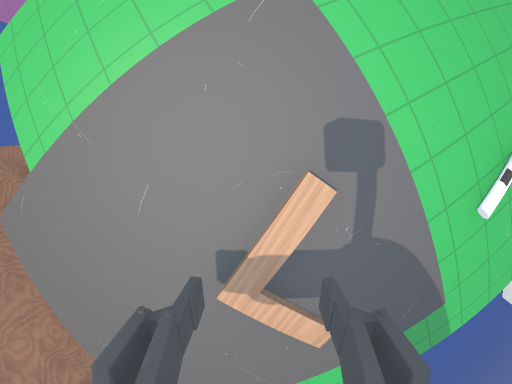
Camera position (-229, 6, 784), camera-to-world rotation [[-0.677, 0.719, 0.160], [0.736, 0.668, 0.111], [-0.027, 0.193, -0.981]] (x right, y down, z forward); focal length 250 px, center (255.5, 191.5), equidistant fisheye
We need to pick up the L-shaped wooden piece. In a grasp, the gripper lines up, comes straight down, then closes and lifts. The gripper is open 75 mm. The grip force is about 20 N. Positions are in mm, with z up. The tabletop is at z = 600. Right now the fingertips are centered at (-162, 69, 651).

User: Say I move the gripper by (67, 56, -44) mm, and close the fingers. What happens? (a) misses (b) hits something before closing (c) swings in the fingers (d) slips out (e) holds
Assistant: b
